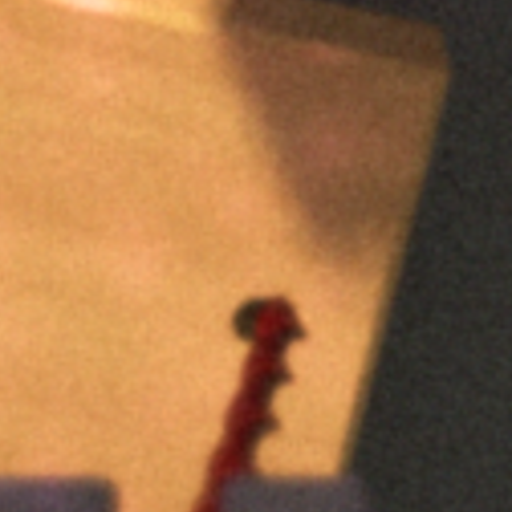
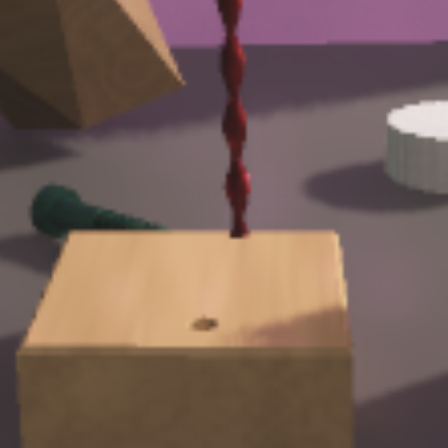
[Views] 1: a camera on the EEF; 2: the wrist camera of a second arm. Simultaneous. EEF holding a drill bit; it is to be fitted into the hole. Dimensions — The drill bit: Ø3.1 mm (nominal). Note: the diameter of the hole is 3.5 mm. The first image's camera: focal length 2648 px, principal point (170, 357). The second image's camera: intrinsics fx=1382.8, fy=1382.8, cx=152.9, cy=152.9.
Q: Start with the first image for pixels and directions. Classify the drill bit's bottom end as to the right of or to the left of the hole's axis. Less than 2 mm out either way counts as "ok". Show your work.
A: Leading end at (286, 316), hole at (261, 326)
Gap along the axis ≈ 12.1 mm
Pushed straight in, it lands at (288, 259)
Its miss has a component of 24.3 px to the right
Scale that way ≈ 15.7 px/mm
Offset = 24.3 / 15.7 = 1.5 mm
Final answer: ok
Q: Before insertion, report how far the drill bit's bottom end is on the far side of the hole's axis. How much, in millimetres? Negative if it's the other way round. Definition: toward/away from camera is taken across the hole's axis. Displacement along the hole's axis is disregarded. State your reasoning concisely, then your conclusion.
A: The first image: leading end at (286, 316), hole at (261, 326)
The second image: leading end at (239, 236), hole at (203, 324)
Let g be the gap along the axis, d the offset away from the first image's camera, and s the offset to the right in the first image
s ≈ 1.5 mm
In the first image it looks -0.6 mm out along the axis: 0.31 g + 0.95 d - 0.01 s = -0.6
In the second image it looks 10.7 mm out along the axis: 0.92 g - 0.05 d - 0.39 s = 10.7
Solving: g = 12.0 mm, d = -4.5 mm
Final answer: -4.5
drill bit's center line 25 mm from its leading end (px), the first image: (236, 471)
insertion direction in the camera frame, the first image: [0.05, -0.32, 0.95]
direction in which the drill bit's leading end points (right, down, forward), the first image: [0.14, -0.33, 0.93]
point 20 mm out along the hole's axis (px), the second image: (200, 174)
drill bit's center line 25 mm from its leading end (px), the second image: (230, 35)
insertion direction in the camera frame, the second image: [0.03, 0.96, 0.28]
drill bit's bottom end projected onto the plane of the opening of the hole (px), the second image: (240, 326)
